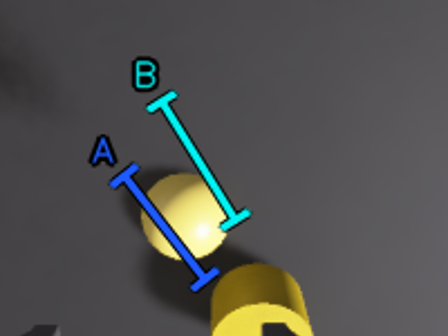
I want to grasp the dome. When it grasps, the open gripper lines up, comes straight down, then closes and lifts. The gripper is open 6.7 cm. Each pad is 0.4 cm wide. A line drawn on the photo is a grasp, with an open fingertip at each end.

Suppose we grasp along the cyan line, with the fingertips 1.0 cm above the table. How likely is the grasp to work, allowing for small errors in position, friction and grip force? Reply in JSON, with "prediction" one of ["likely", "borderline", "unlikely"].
{"prediction": "unlikely"}
